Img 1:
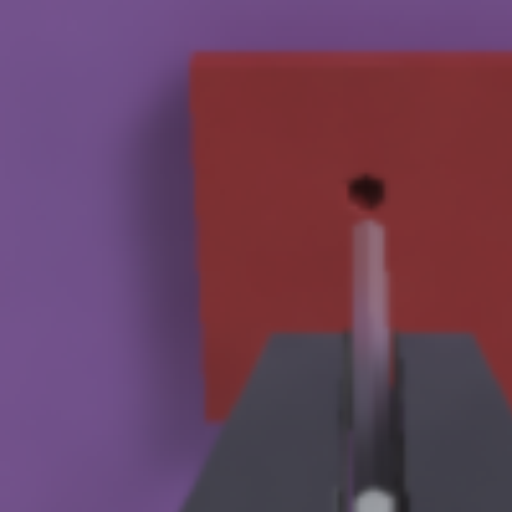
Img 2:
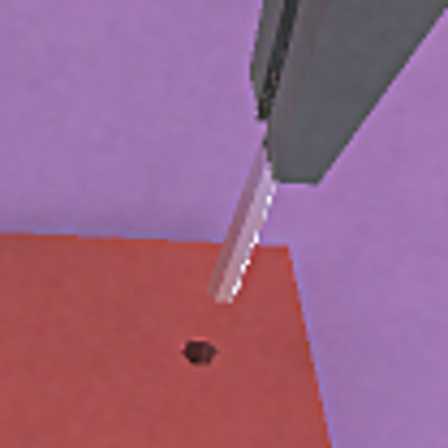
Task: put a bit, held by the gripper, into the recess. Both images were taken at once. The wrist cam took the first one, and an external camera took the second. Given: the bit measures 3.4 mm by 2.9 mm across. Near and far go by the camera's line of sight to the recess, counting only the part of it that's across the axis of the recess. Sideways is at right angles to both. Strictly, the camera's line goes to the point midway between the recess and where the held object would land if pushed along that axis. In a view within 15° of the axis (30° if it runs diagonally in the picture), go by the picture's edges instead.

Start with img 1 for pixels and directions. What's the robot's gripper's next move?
It's lined up and straight, so guide it straight in.
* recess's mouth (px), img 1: (366,193)
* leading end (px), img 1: (367,234)
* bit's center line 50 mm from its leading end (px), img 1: (373,488)
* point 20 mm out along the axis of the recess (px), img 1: (366,268)
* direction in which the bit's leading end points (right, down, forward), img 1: [-0.03, -0.44, 0.90]
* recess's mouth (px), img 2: (199,351)
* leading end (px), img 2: (220,291)
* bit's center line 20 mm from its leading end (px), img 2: (263,176)
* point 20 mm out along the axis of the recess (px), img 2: (239,242)
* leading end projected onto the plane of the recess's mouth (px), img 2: (198,352)
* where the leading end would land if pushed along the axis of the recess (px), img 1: (367,194)
